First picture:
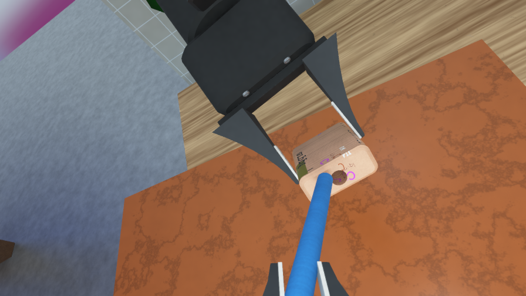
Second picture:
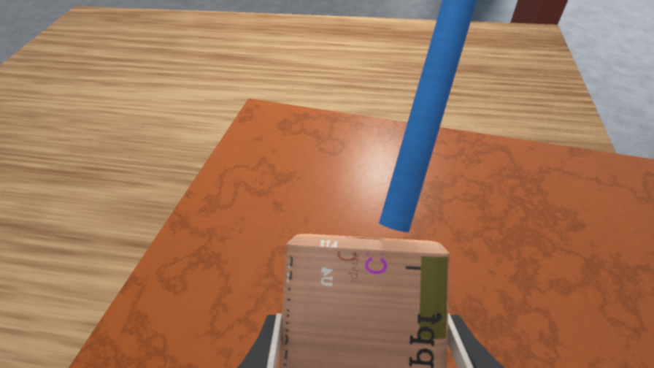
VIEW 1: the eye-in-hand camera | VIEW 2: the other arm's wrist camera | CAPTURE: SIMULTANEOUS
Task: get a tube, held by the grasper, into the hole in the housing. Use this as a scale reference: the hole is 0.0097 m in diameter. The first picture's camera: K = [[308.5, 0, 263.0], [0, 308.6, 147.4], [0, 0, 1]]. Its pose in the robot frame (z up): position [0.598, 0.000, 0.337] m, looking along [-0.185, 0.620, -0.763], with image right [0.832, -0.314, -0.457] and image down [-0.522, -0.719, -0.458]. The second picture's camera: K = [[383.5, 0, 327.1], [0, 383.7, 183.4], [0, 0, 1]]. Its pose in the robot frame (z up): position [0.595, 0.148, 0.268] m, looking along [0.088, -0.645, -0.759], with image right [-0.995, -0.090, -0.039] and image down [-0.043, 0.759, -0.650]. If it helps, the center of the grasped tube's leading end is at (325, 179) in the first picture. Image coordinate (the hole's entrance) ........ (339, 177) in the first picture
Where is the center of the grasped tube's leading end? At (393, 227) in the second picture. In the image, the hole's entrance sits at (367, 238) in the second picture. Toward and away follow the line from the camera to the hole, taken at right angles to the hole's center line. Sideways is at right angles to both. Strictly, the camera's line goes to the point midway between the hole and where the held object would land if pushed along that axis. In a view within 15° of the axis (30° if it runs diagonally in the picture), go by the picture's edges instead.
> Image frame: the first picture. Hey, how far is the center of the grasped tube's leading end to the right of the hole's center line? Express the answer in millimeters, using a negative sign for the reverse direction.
-7.6
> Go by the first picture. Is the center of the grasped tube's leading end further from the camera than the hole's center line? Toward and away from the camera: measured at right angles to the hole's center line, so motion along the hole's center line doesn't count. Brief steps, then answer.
The first picture: tip at (325, 179), hole at (339, 177)
The second picture: tip at (393, 227), hole at (367, 238)
Let g be the gap along the axis, d the offset away from the first picture's camera, and s the offset to the right in the first picture
s ≈ -7.6 mm
In the first picture it looks -2.6 mm out along the axis: 0.47 g + 0.88 d + 0.04 s = -2.6
In the second picture it looks 3.5 mm out along the axis: 1.0 g + 0.04 d = 3.5
Solving: g = 3.7 mm, d = -4.6 mm
Answer: No
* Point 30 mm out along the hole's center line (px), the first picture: (352, 203)
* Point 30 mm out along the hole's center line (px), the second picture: (371, 139)
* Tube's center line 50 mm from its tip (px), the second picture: (444, 53)
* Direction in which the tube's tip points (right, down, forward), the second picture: [-0.26, 0.96, 0.07]
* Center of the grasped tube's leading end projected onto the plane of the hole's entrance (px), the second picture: (393, 240)
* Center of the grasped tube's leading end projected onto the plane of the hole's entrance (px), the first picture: (323, 176)
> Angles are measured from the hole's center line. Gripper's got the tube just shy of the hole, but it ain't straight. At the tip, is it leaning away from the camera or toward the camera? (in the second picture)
Away
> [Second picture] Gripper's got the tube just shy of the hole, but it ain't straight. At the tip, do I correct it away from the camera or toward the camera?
Toward
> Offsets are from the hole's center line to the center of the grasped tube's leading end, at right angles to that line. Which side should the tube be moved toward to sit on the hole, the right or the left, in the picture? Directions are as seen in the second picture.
left
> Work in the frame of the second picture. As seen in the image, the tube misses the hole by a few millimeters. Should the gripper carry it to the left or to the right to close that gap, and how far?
To the left, 7.3 mm
